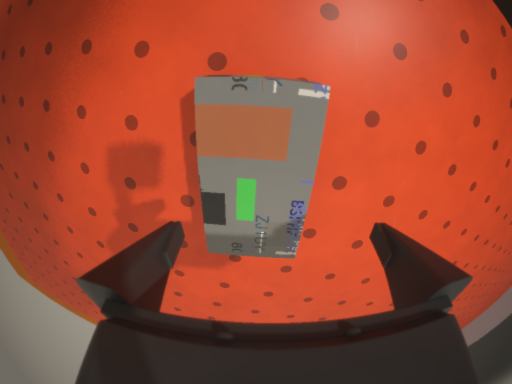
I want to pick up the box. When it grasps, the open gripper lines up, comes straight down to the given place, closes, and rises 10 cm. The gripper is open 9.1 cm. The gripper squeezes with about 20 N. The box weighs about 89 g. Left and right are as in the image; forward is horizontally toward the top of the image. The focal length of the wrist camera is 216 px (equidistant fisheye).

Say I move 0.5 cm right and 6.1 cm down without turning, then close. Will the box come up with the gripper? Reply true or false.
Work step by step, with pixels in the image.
Open fingertips: (216, 170) and (344, 172)
Their height above the table: 1.9 cm
Way in: a finger hits the box at (208, 191).
Answer: false
